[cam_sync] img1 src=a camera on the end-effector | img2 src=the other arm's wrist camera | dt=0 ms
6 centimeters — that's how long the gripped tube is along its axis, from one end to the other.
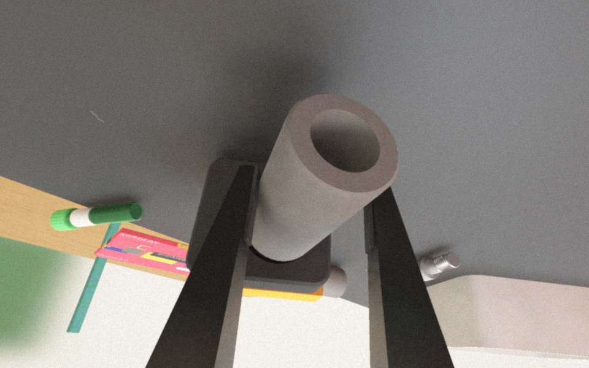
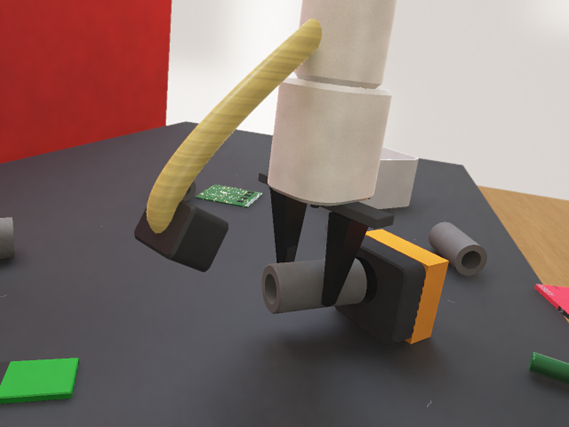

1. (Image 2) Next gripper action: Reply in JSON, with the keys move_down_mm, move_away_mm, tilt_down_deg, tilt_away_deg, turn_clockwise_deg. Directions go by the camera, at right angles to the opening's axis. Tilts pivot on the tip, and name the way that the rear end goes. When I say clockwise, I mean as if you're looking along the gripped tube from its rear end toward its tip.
{"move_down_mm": 1.0, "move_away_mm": 0.0, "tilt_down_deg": 6, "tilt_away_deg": -9, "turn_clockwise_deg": 0}
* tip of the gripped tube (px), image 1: x=281, y=224
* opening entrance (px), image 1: x=279, y=226
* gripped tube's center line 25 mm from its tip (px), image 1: x=300, y=198
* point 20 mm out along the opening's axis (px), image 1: x=283, y=207
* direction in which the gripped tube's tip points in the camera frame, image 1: [-0.29, 0.45, 0.84]
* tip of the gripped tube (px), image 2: x=353, y=280
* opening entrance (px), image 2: x=359, y=280
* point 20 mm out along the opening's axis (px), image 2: x=337, y=285
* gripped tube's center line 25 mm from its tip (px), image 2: x=320, y=283
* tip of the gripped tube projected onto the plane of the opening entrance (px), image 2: x=359, y=278
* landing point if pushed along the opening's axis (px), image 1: x=280, y=228
